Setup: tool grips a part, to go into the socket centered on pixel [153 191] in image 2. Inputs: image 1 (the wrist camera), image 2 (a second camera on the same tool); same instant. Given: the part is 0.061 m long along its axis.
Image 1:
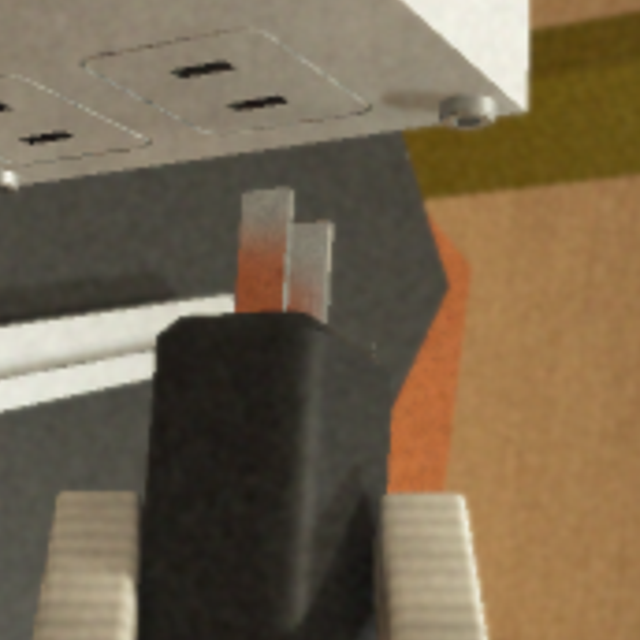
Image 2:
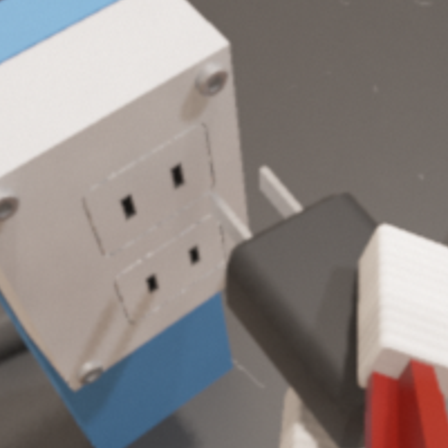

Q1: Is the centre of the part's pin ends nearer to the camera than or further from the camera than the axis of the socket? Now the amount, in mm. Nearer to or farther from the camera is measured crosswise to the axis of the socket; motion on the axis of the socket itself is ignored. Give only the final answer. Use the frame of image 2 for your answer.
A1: further, 4 mm

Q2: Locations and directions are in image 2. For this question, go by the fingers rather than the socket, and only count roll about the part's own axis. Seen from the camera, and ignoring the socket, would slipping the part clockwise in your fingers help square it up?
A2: Yes

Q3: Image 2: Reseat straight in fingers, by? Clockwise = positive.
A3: +25°

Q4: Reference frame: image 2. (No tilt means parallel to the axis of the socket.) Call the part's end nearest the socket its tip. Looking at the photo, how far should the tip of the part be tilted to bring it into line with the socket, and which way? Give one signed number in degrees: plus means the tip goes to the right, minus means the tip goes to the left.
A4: -4°

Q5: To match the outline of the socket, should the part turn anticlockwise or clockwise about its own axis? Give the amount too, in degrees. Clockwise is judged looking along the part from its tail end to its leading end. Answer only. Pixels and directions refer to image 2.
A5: anticlockwise, 5°

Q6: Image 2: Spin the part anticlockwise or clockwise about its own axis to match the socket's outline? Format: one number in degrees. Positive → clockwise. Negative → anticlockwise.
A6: -5
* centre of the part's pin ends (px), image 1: (289,206)
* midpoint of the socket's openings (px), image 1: (230,87)
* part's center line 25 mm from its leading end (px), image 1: (276,401)
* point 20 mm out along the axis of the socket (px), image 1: (225,255)
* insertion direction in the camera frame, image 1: [0.03, -1.00, 0.02]
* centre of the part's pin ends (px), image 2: (237,188)
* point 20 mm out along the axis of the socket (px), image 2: (210,253)
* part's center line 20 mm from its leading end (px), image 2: (291,253)
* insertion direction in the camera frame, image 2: [-0.66, -0.69, 0.30]
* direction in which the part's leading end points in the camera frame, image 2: [-0.61, -0.73, 0.32]
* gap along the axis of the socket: 11 mm
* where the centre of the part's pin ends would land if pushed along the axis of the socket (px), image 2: (206,156)
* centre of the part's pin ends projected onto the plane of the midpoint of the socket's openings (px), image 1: (291,121)
